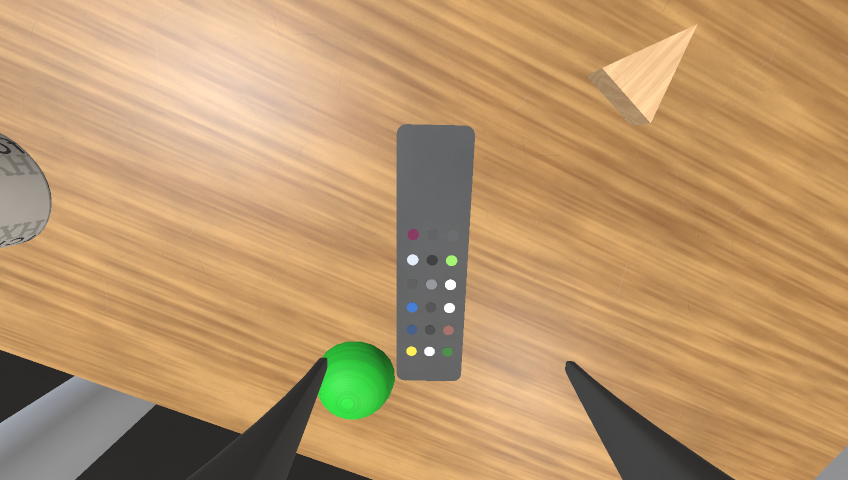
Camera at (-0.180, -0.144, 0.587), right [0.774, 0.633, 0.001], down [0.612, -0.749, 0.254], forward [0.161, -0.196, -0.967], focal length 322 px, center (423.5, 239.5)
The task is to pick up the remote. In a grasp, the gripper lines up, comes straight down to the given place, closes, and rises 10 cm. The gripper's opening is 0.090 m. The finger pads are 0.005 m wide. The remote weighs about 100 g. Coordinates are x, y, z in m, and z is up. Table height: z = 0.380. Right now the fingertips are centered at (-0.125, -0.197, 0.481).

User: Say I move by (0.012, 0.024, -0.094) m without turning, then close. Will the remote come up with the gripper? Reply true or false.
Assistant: false

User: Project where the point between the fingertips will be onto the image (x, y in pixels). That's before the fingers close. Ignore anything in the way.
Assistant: (474, 259)

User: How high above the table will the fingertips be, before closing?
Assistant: 0.006 m
